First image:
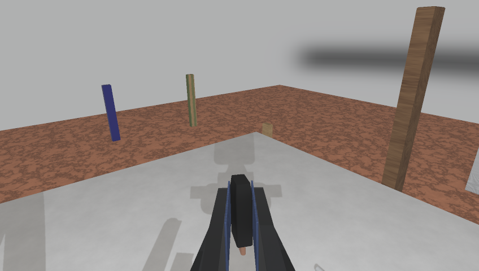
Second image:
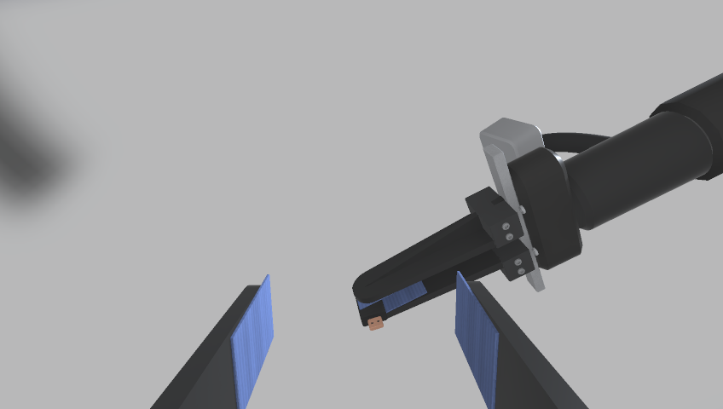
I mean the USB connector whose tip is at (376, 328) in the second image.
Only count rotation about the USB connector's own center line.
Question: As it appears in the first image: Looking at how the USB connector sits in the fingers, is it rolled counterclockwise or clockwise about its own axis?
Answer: counterclockwise
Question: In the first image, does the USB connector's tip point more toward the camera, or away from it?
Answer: away
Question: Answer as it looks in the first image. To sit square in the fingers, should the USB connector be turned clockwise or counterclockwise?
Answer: clockwise
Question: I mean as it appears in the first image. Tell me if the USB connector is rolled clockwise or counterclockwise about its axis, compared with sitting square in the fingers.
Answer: counterclockwise
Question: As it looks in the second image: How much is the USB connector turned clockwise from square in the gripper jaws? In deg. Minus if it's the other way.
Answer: 13
